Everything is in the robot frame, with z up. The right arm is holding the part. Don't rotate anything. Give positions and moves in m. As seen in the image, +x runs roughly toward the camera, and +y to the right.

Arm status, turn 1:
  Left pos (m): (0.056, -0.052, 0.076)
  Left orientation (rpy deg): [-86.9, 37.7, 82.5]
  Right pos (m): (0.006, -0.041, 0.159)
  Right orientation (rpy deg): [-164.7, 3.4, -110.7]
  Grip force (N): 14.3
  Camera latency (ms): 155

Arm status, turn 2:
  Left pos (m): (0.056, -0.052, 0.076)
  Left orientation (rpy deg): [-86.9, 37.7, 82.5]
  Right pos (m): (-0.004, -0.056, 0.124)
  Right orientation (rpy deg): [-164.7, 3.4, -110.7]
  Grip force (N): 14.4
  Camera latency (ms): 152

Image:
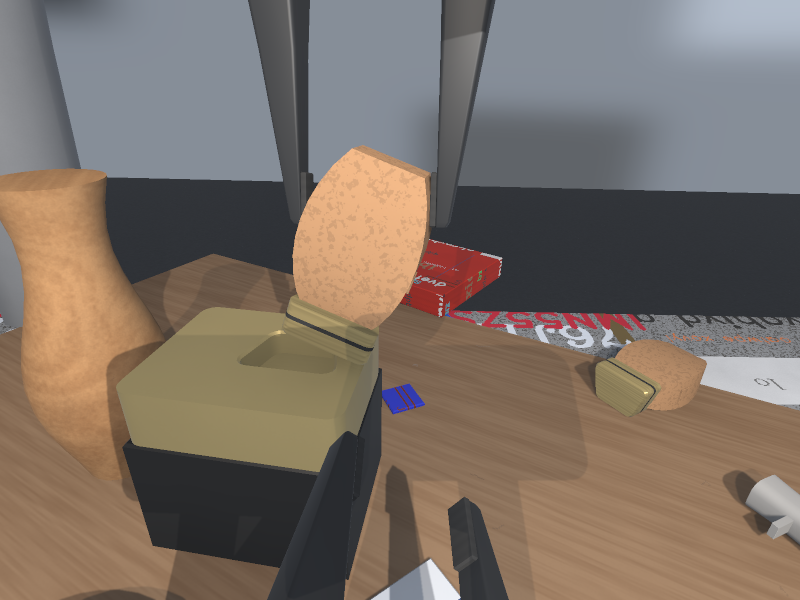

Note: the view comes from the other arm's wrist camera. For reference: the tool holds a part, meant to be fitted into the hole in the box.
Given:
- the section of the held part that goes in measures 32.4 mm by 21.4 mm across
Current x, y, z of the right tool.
(-0.004, -0.056, 0.124)

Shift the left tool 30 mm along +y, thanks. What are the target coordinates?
(0.056, -0.022, 0.076)

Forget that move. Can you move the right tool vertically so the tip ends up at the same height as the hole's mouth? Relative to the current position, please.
(0.000, 0.000, -0.007)
